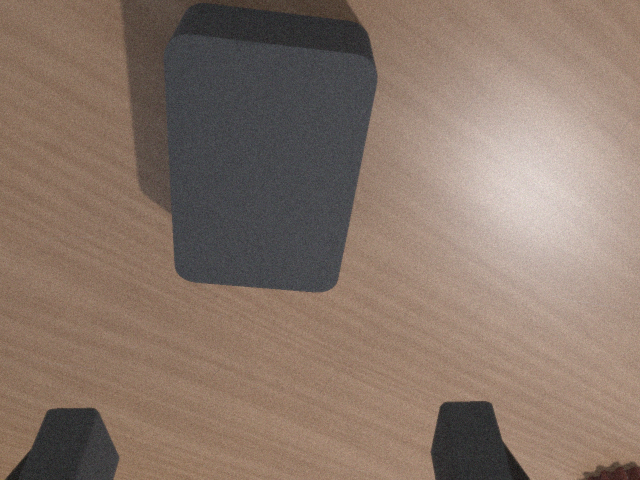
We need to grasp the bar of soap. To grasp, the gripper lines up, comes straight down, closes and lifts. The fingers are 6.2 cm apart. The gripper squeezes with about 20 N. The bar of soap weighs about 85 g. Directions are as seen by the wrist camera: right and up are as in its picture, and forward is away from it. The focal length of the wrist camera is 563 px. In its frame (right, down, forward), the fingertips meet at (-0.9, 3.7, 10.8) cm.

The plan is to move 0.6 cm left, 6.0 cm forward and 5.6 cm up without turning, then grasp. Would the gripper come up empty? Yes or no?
No
